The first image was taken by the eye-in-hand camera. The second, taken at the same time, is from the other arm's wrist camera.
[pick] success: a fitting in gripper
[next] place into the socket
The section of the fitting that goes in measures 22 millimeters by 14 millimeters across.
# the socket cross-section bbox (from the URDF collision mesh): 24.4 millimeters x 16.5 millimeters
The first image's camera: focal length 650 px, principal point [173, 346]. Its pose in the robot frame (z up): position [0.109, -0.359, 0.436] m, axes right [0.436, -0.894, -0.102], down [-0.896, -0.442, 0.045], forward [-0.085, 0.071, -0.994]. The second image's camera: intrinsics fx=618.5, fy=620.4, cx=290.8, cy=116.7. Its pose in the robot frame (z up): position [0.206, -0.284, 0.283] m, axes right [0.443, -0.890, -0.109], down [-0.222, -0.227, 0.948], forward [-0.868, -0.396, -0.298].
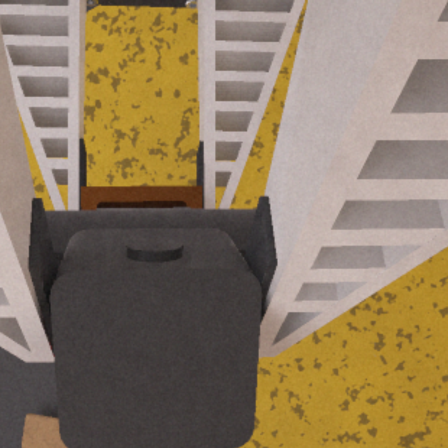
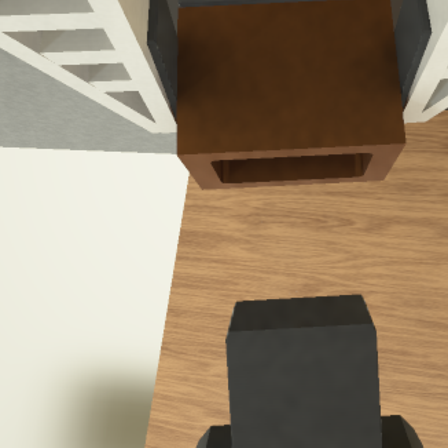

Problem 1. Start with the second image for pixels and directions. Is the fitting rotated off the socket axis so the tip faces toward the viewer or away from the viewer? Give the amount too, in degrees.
Toward, 20 degrees

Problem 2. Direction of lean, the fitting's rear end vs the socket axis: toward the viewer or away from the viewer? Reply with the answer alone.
Away

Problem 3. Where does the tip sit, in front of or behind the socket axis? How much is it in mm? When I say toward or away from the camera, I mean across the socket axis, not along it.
Behind, 4 mm

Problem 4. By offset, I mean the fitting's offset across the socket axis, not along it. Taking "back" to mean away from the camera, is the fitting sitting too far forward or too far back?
too far back
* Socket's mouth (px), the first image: [142, 231]
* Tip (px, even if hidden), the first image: [144, 237]
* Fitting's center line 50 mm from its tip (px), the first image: [150, 303]
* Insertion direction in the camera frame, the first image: [-0.06, -0.03, 1.00]
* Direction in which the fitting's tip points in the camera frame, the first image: [-0.06, -0.38, 0.92]
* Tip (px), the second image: [299, 311]
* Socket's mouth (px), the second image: [292, 169]
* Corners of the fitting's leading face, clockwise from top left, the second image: [236, 301], [361, 294], [372, 323], [228, 331]
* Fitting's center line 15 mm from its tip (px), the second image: [304, 406]
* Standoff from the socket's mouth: 22 mm
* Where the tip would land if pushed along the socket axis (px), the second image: [292, 175]
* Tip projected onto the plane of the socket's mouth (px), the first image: [143, 248]
